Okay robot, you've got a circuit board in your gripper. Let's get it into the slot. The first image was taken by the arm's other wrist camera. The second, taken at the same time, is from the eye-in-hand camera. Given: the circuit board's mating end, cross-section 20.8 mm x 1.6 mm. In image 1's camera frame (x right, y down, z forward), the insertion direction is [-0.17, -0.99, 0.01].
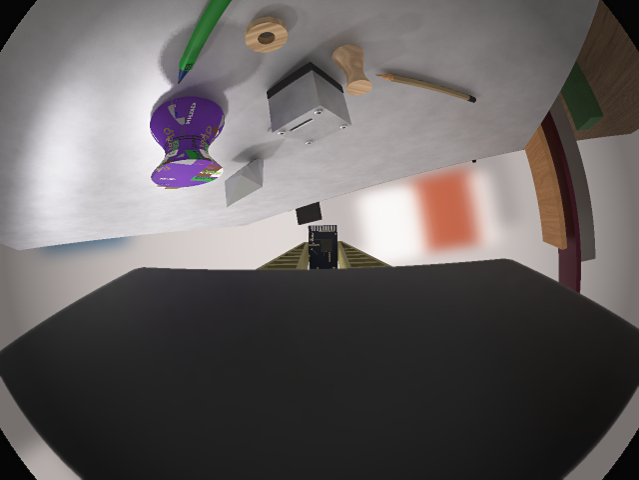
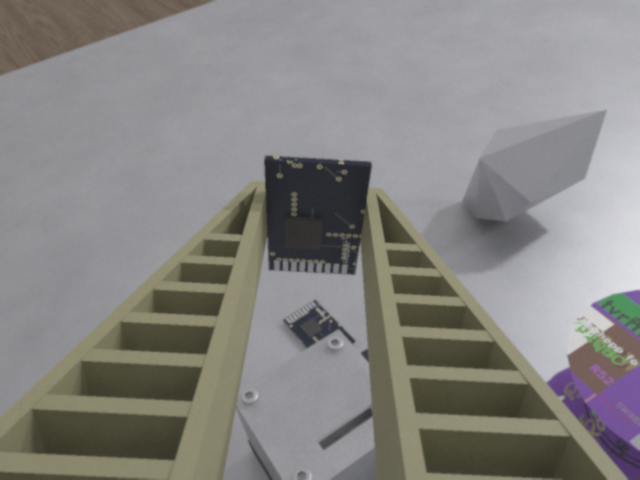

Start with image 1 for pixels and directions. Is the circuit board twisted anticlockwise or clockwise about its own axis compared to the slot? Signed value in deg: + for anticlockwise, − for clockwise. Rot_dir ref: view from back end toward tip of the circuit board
-36

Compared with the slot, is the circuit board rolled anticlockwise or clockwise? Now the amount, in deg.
36° clockwise

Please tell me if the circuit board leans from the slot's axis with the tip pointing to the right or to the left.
Right

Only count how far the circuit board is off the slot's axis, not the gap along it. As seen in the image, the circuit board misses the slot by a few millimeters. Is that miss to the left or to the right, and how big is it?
To the right, 3 mm

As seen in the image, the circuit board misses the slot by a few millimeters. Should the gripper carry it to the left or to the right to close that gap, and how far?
To the left, 3 mm

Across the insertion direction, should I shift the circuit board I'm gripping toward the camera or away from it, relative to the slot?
I should shift it away from the camera.

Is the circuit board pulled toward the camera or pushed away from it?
pulled

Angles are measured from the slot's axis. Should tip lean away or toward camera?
toward

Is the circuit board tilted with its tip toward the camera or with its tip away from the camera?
It's tilted 4° with its tip away from the camera.

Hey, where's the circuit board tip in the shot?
[322, 225]

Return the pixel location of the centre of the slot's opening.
[300, 125]

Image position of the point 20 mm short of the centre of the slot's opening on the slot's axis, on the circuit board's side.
[304, 146]

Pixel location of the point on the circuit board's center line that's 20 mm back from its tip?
[323, 253]

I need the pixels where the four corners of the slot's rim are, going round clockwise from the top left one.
[289, 130], [310, 118], [313, 120], [292, 131]

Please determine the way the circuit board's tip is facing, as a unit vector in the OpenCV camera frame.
[-0.02, -1.00, 0.08]

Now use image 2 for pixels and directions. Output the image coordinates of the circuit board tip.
[312, 270]

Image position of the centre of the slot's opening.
[347, 427]

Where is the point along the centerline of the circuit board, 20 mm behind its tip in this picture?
[315, 212]

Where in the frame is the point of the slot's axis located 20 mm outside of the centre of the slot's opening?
[342, 397]

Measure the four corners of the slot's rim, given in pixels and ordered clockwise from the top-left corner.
[317, 441], [369, 406], [375, 412], [322, 449]

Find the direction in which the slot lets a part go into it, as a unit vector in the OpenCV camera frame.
[0.10, 0.71, 0.70]

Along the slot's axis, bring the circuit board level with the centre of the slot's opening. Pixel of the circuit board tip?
[338, 432]

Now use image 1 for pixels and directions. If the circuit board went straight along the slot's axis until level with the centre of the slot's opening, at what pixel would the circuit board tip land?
[304, 123]
